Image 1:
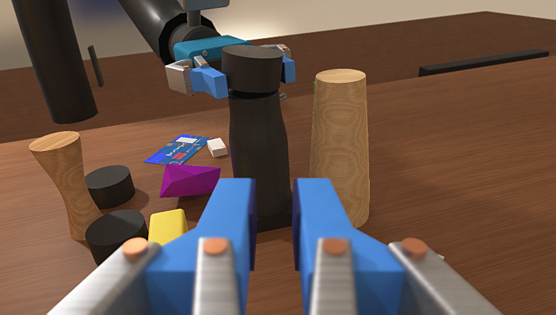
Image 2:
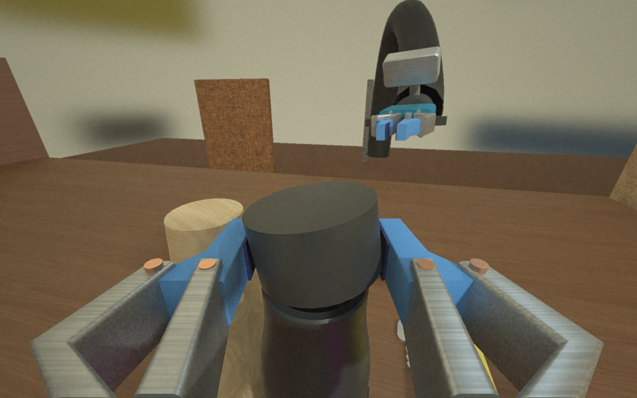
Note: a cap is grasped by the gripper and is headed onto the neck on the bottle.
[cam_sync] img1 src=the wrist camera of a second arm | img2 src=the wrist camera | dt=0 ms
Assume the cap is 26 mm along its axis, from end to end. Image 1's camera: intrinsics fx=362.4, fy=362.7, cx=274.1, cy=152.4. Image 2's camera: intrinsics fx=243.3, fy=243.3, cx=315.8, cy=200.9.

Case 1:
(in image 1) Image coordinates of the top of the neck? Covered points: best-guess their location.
(253, 91)

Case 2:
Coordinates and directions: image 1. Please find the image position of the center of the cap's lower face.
(250, 83)

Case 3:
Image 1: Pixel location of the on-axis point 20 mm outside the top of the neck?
(250, 67)

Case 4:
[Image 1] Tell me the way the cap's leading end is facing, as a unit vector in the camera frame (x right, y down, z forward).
[-0.10, 0.89, 0.44]

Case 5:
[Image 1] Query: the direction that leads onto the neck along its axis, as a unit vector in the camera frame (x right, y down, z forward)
[0.07, 0.88, 0.47]

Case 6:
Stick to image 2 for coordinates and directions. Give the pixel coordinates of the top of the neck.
(315, 277)

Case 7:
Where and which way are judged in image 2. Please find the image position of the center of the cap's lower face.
(320, 262)

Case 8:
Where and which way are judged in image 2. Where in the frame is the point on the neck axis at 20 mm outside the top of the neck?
(315, 234)

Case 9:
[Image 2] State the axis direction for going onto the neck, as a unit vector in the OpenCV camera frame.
[0.00, 0.92, 0.40]

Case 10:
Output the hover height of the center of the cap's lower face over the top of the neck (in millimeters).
6.9

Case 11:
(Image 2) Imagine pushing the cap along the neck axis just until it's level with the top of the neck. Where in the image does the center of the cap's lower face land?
(320, 276)

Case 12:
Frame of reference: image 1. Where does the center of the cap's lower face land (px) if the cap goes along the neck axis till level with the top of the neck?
(251, 92)

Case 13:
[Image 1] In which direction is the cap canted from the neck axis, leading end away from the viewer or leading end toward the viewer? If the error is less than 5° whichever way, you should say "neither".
neither

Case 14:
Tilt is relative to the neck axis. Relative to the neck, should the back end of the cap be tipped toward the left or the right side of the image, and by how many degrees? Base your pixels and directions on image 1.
Toward the left side, 10 degrees

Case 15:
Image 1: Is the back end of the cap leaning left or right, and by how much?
Right, 10°

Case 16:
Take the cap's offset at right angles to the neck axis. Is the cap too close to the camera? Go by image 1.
Yes.

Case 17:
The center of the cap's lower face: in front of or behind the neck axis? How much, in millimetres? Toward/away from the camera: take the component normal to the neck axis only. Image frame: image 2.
0.5 mm behind
